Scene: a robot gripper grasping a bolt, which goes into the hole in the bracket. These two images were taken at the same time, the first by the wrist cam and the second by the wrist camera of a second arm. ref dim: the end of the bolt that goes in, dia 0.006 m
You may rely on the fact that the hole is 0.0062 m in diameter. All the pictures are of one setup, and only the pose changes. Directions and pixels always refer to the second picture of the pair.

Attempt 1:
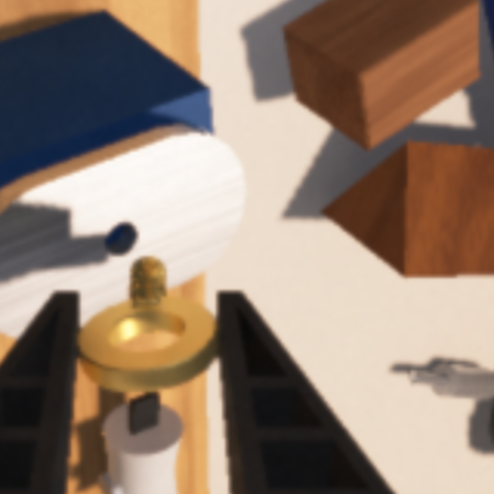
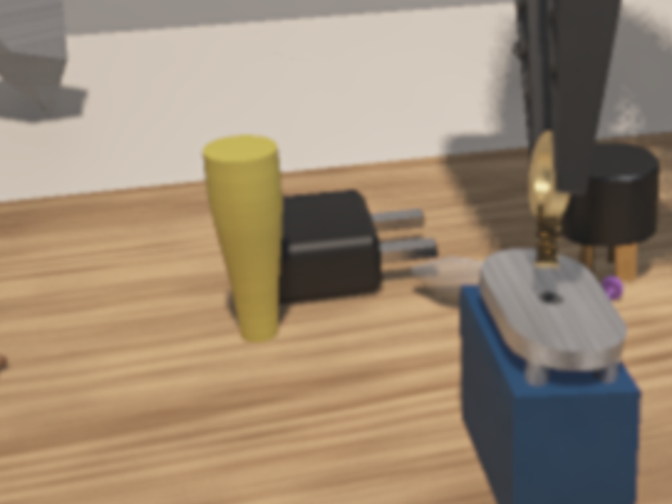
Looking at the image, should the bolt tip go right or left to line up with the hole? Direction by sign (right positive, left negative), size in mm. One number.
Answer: 2
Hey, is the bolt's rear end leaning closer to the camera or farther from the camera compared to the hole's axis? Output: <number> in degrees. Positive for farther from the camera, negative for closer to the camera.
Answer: 30.6
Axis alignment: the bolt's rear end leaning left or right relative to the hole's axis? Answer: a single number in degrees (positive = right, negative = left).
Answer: -6.2
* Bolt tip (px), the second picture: (546, 266)
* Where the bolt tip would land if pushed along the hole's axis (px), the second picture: (541, 298)

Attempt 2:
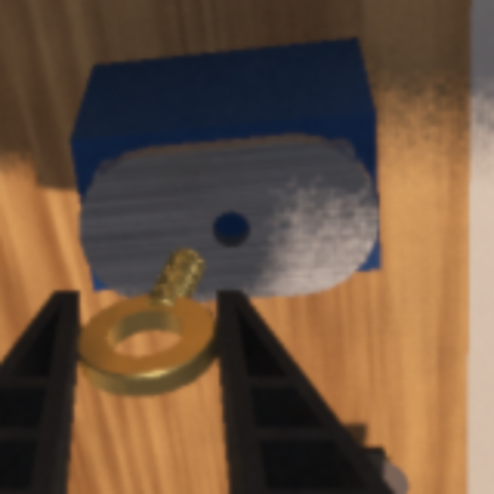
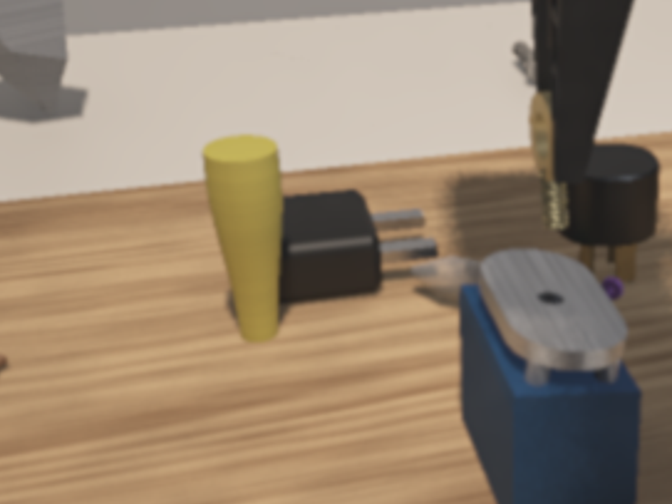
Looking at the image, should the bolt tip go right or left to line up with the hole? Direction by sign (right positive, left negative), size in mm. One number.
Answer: 1
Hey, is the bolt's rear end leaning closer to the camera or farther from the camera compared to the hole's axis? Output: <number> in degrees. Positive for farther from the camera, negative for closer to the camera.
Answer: 9.6
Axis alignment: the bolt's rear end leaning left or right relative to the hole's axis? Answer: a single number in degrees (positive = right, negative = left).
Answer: -12.7
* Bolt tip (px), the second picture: (555, 226)
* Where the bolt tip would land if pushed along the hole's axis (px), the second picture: (546, 285)

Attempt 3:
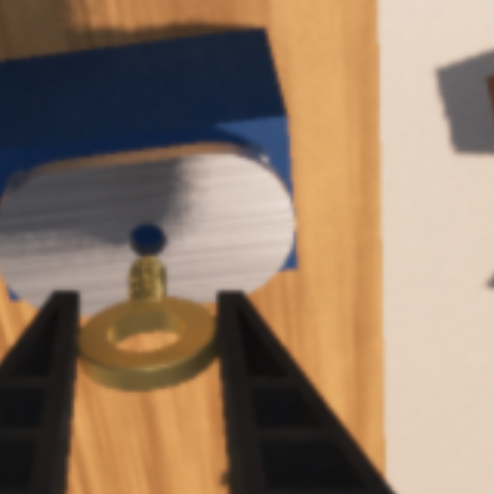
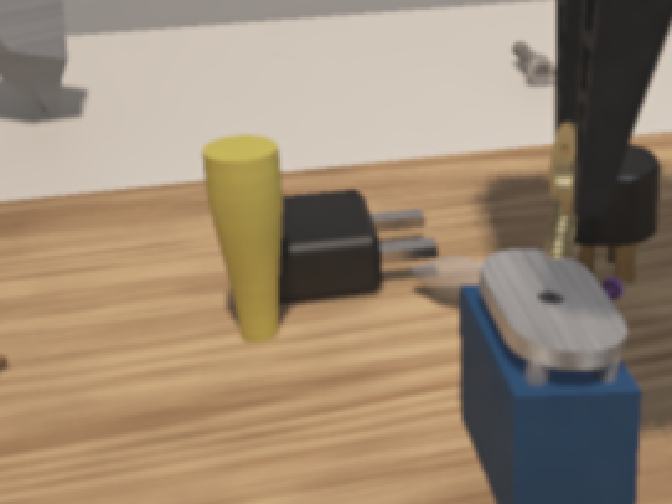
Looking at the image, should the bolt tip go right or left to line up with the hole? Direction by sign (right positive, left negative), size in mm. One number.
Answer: 0
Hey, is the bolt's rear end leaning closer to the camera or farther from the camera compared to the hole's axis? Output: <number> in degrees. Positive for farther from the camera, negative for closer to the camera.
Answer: 0.0
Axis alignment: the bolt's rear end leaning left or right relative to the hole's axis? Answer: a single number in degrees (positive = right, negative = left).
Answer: 0.3
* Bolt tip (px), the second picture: (557, 254)
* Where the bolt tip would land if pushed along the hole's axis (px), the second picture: (550, 298)

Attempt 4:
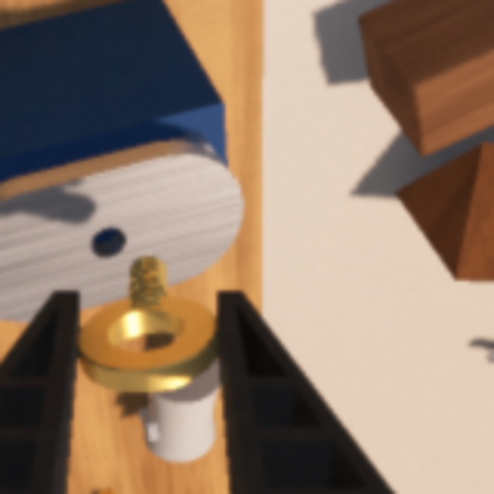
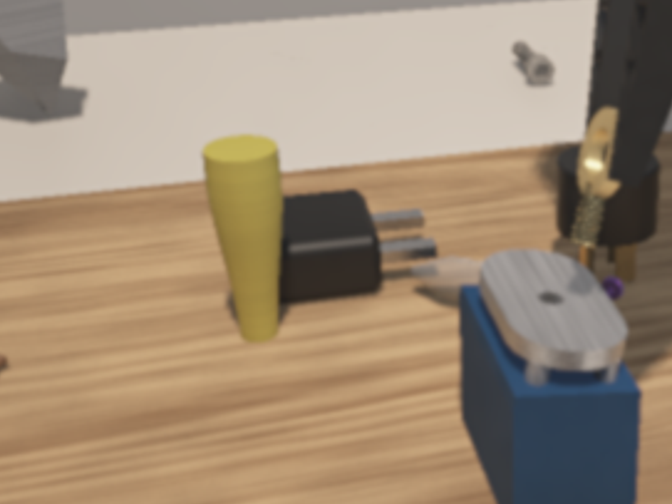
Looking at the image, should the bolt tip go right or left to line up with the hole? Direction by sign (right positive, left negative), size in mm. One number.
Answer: -5
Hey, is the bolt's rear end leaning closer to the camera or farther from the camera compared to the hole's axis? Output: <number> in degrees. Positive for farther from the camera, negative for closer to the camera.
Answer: 18.9
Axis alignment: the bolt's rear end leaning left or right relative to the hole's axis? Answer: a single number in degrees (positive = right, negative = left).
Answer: 4.8
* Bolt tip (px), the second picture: (582, 243)
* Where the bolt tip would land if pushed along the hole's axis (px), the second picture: (572, 303)

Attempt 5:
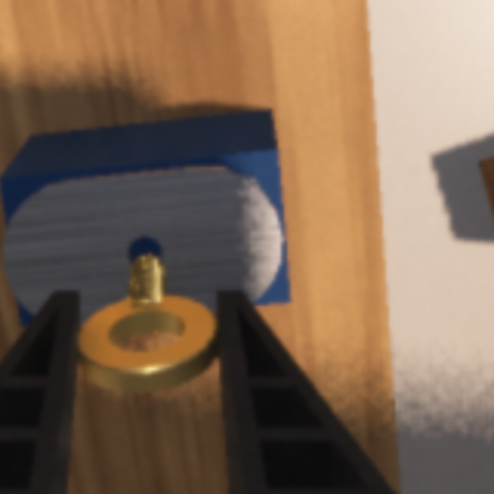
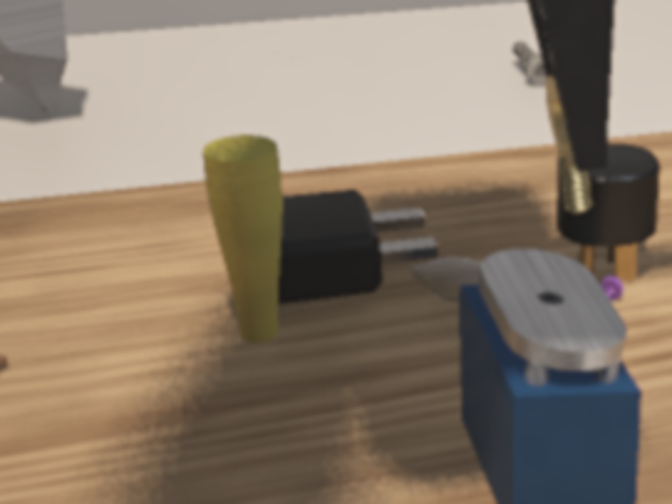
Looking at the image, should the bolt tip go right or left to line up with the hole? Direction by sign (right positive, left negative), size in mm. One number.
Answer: -3
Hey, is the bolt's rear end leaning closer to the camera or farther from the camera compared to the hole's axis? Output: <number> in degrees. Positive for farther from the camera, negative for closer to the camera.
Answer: -8.9
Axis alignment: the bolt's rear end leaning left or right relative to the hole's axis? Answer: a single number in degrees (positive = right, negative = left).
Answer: -14.2
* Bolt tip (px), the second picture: (578, 205)
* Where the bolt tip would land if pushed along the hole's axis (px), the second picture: (562, 304)
